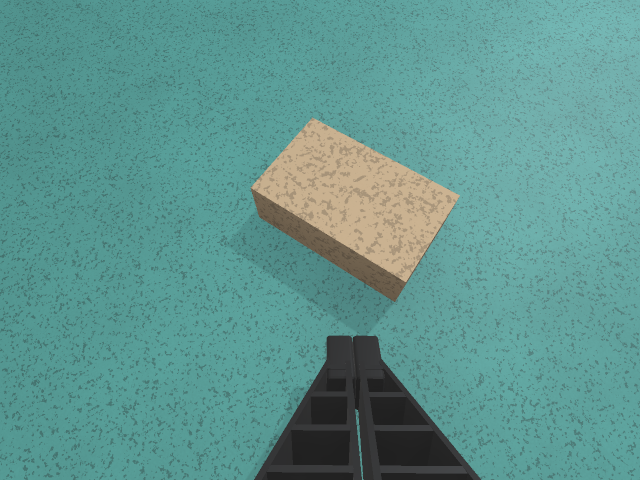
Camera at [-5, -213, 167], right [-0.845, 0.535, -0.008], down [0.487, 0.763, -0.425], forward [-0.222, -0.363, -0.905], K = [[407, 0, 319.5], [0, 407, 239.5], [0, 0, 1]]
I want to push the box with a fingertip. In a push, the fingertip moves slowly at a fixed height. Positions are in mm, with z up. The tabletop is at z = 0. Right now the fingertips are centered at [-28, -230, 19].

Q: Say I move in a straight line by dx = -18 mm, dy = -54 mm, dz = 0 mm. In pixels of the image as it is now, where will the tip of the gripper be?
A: [314, 215]

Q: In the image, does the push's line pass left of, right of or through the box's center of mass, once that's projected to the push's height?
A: Left of it

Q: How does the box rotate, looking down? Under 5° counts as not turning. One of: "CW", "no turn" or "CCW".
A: CW

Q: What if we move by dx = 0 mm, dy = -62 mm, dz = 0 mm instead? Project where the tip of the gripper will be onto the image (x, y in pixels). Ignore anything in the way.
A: [265, 221]

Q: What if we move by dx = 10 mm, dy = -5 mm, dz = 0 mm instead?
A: [321, 353]
